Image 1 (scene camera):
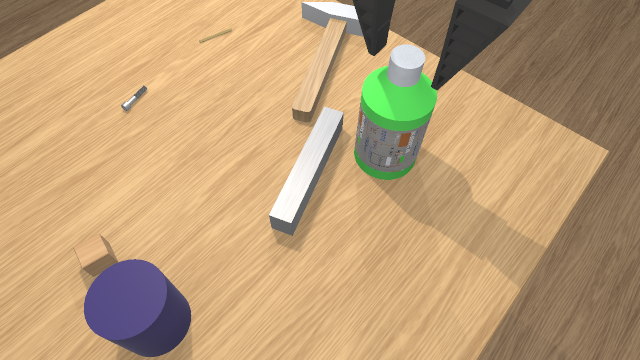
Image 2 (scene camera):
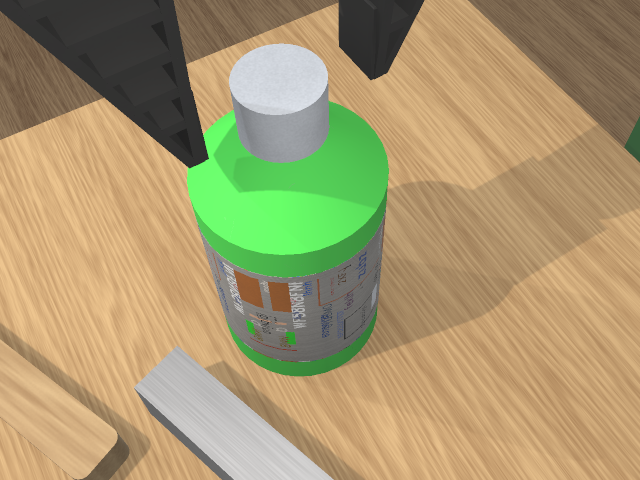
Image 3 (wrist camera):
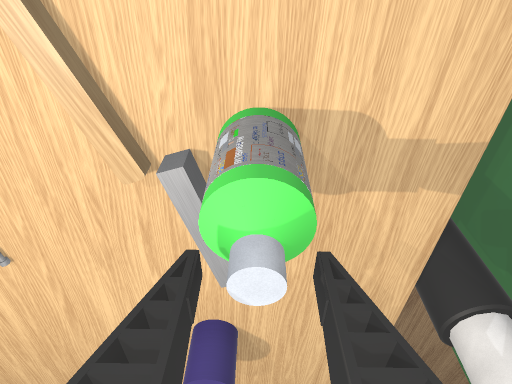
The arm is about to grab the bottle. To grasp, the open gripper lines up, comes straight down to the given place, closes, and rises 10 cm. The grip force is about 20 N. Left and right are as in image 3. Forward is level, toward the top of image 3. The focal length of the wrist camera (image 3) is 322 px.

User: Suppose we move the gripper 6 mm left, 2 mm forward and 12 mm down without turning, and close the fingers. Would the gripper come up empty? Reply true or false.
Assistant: false

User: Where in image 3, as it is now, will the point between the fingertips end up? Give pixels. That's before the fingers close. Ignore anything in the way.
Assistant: [245, 241]

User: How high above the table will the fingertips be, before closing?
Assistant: 113 mm

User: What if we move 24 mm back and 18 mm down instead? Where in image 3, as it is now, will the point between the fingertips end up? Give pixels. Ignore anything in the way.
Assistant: [258, 267]

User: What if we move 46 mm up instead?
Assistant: [256, 359]

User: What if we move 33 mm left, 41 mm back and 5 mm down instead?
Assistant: [199, 304]

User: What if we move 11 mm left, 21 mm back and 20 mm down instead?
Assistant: [239, 261]
